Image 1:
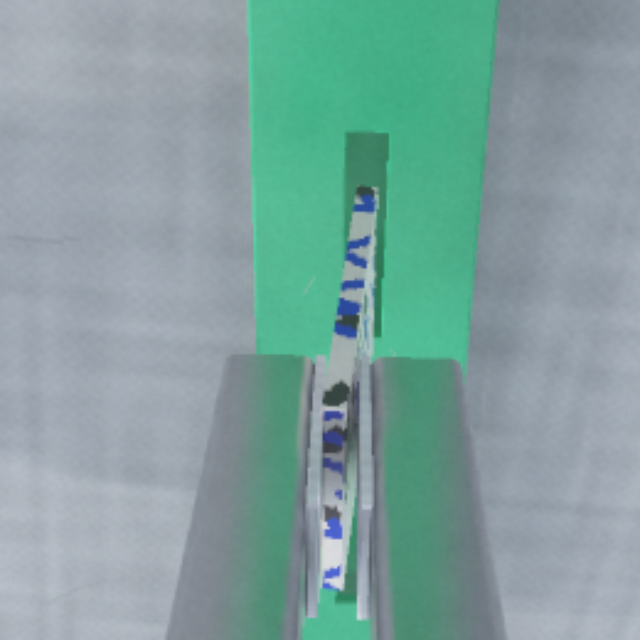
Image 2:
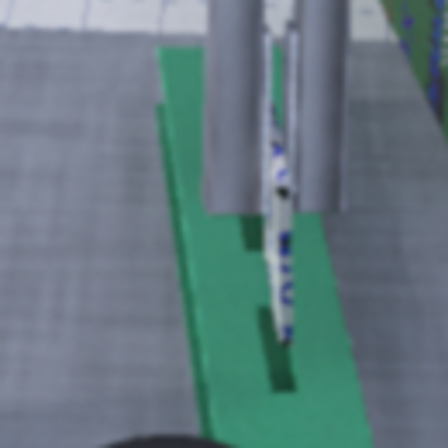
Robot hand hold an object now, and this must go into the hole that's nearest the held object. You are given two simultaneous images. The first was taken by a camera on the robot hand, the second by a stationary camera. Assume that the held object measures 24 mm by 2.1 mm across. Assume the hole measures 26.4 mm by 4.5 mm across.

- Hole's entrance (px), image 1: [364, 241]
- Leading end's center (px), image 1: [365, 280]
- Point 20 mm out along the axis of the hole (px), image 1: [364, 350]
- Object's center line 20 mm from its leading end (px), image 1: [346, 412]
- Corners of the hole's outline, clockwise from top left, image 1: [346, 132], [389, 133], [381, 338], [342, 338]
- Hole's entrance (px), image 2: [277, 348]
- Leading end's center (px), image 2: [279, 302]
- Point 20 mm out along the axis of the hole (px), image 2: [283, 242]
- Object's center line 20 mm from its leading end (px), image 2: [276, 202]
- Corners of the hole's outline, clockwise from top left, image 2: [255, 306], [282, 305], [299, 392], [271, 392]
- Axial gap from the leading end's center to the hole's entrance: 8.4 mm
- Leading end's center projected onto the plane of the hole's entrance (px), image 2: [276, 346]
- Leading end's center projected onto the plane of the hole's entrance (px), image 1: [365, 236]

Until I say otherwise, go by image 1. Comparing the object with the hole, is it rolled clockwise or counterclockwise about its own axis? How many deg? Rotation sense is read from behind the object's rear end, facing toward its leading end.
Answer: 0.0 degrees

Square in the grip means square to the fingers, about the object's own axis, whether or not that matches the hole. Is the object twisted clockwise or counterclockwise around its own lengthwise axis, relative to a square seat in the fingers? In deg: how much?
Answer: Counterclockwise, 0.2 degrees

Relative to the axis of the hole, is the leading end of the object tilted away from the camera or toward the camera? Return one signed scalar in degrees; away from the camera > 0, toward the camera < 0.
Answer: -5.0

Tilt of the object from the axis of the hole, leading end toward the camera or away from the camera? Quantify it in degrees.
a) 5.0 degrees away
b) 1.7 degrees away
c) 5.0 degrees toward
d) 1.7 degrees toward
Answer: c

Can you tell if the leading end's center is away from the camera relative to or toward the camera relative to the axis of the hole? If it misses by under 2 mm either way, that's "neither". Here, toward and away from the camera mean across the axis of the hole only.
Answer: neither

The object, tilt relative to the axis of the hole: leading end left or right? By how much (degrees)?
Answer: Right, 5.1 degrees

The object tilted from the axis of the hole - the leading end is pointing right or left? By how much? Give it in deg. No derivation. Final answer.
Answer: Right, 5.1 degrees

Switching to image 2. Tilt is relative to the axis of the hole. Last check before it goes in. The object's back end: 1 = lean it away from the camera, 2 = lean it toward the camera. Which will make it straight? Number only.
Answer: 1
